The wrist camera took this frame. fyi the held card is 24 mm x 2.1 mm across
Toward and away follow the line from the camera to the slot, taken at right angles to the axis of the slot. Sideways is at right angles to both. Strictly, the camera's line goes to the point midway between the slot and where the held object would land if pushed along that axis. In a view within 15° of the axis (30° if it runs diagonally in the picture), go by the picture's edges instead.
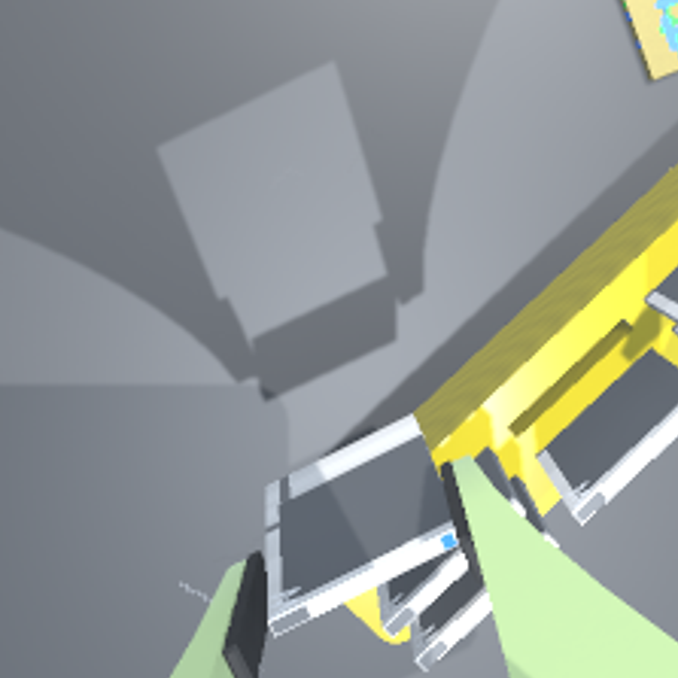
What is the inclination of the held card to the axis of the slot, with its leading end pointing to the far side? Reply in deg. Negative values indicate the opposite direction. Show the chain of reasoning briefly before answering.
If it were straight, the held card would be seen about 22° from end-on
It's seen about 26° from end-on
Its tail end leans 26 - 22 = 4° to the far side, so its leading end points to the near side
Answer: -4
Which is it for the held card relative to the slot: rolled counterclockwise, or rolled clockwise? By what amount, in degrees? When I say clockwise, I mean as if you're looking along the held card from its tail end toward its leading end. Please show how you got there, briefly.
Across its leading end, its midline runs from [269, 492] to [415, 419]
Matched to the slot, that would run from [283, 511] to [401, 399]
So it's rolled about 18° clockwise
Answer: Clockwise, 18 degrees
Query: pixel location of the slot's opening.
[570, 378]
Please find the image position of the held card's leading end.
[342, 455]
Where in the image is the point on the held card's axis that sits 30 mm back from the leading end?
[365, 571]
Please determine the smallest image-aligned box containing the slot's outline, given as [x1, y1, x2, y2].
[506, 316, 634, 438]
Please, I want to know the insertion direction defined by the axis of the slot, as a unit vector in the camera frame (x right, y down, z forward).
[-0.04, -0.07, 1.00]
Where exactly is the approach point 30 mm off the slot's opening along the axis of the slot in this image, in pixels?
[642, 455]
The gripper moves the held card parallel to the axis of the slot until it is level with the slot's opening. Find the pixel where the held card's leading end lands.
[342, 449]
